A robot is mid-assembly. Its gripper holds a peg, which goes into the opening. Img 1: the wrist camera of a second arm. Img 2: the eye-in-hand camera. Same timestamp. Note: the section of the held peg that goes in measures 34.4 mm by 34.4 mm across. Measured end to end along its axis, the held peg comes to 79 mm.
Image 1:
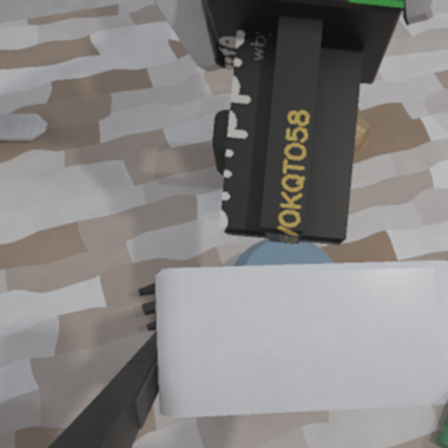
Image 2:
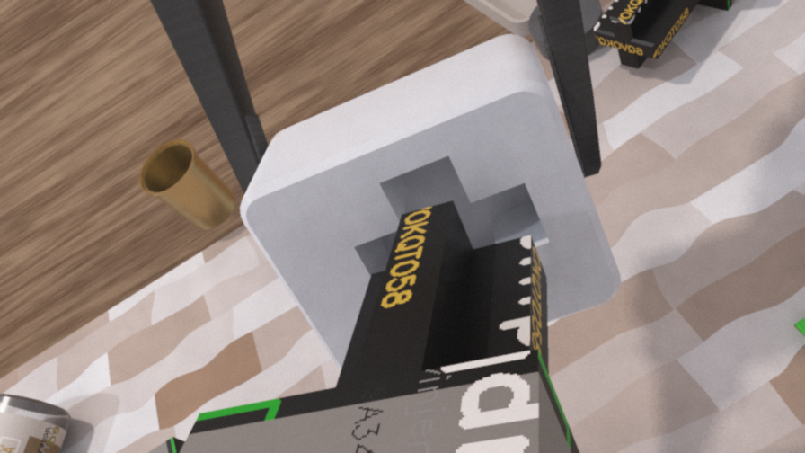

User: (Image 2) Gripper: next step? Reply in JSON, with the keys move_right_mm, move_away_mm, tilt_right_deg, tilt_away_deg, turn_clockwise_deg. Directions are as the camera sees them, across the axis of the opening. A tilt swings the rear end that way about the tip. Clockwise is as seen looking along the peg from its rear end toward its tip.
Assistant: {"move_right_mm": -1.2, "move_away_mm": -1.8, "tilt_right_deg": 7, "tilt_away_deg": -2, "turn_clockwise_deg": -3}
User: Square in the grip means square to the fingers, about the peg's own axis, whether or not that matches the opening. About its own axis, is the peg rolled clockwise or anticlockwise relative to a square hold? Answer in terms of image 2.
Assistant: anticlockwise
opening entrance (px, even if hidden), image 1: [286, 267]
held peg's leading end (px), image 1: [283, 239]
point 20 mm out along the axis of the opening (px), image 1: [283, 195]
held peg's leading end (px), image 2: [457, 272]
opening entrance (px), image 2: [450, 244]
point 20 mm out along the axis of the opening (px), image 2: [452, 300]
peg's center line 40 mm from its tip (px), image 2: [435, 420]
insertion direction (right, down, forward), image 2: [0.04, -0.51, 0.86]
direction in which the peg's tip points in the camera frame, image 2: [0.15, -0.54, 0.83]
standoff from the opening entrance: 8 mm
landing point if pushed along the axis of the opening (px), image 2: [456, 251]
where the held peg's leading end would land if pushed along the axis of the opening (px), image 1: [283, 267]
